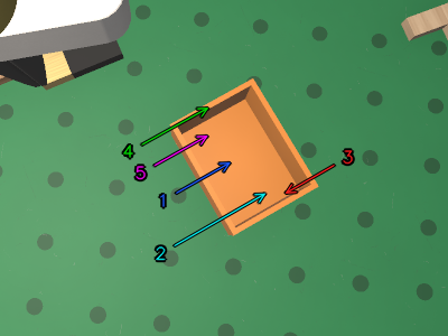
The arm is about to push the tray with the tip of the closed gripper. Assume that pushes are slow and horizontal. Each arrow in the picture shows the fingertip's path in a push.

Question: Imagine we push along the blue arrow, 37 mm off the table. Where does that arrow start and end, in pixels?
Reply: From (176, 193) to (229, 163)

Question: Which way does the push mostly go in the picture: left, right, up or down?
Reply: right

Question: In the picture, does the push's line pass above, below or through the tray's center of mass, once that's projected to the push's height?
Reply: Through it

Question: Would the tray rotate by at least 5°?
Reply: No
